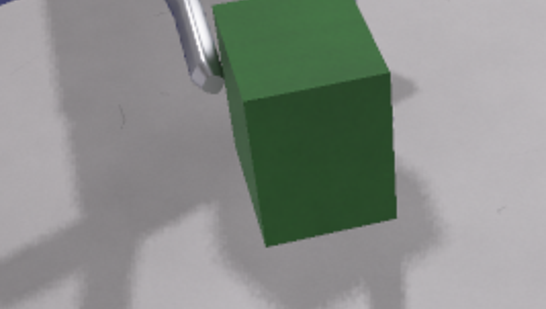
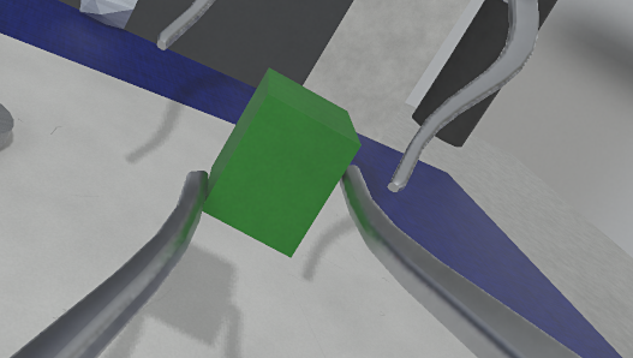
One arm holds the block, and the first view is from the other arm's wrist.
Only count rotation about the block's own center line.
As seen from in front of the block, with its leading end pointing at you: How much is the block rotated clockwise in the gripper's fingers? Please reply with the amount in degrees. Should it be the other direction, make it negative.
-32
